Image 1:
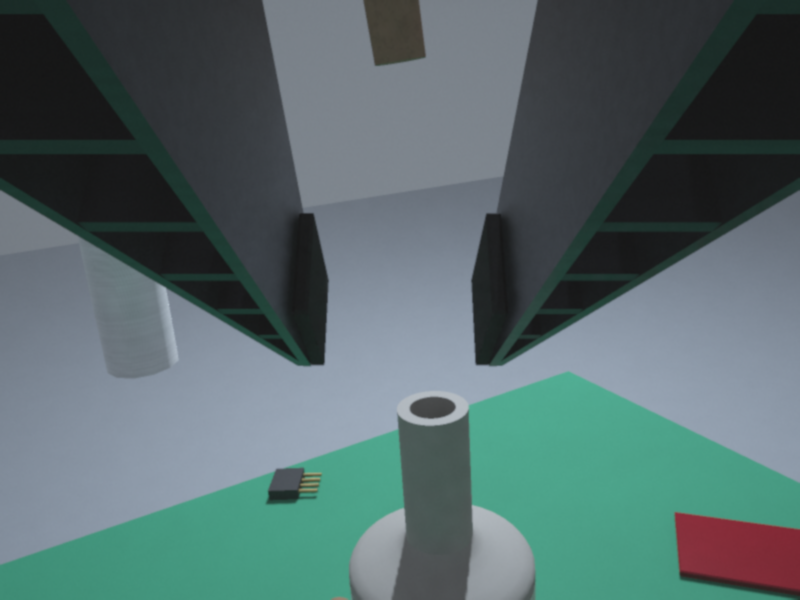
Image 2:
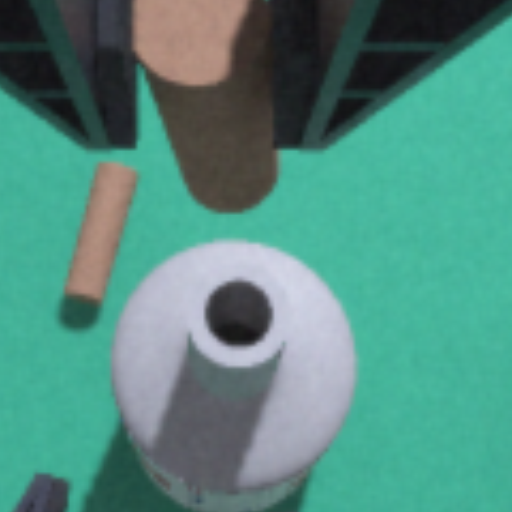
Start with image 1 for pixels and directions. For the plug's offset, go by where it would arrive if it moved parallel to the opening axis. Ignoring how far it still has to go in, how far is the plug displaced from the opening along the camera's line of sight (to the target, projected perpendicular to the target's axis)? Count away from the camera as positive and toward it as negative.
-1.2 mm

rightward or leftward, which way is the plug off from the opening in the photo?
leftward

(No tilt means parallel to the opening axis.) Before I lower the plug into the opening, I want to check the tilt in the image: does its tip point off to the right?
Yes

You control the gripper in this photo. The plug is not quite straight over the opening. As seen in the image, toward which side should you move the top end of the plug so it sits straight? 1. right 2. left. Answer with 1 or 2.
1

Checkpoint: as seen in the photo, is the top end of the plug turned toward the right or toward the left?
left
